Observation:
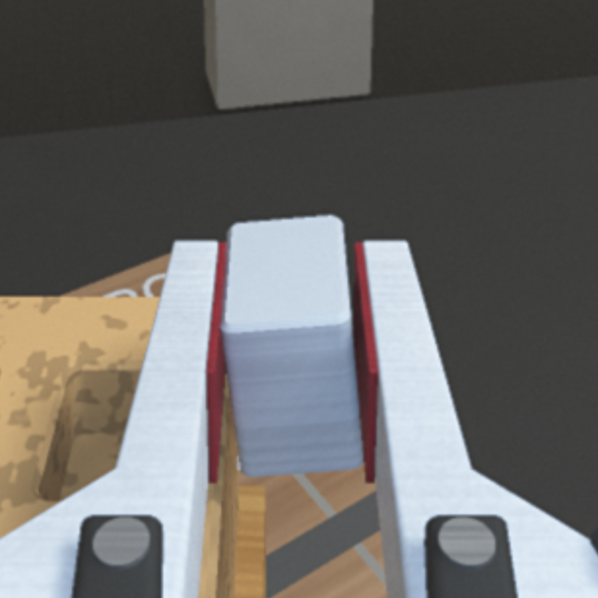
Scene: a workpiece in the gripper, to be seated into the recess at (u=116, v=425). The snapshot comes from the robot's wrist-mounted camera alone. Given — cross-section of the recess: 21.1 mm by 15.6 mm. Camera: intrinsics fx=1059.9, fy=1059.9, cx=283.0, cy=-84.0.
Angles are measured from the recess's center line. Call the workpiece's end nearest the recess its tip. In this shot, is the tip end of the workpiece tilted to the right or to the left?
It's tilted to the right.

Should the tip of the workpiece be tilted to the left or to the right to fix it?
The tip should be tilted to the left.

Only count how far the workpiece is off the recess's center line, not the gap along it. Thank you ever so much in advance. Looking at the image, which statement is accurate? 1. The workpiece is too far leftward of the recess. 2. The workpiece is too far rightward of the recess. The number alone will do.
2
